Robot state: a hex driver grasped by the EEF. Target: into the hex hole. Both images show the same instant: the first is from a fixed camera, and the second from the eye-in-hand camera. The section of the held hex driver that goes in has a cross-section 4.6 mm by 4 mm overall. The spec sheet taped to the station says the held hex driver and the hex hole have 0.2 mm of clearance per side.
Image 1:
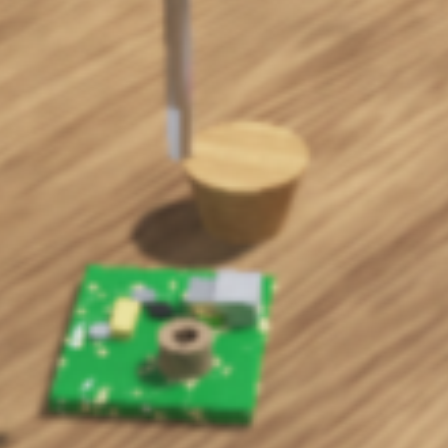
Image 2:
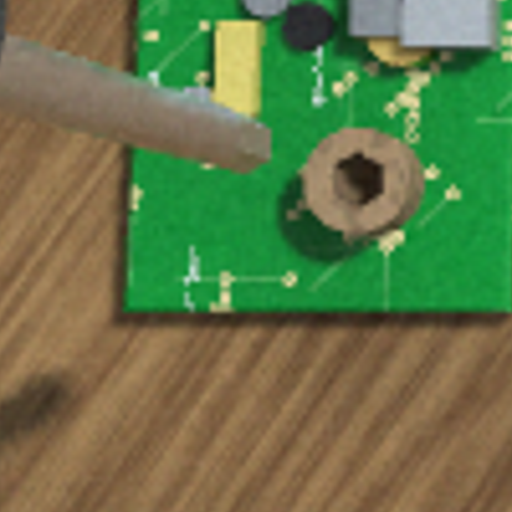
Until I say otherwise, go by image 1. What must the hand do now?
It's lined up and straight, so push it straight in.
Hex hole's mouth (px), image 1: [185, 335]
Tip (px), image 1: [181, 155]
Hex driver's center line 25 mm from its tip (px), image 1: [177, 21]
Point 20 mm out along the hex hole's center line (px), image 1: [182, 241]
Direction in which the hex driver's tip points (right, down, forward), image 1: [0.04, 0.81, 0.59]
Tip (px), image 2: [247, 144]
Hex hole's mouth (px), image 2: [356, 180]
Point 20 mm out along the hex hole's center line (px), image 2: [301, 163]
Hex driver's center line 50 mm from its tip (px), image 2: [21, 78]
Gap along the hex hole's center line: 37.1 mm
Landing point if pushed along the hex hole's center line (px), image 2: [357, 177]
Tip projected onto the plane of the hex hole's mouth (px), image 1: [185, 334]
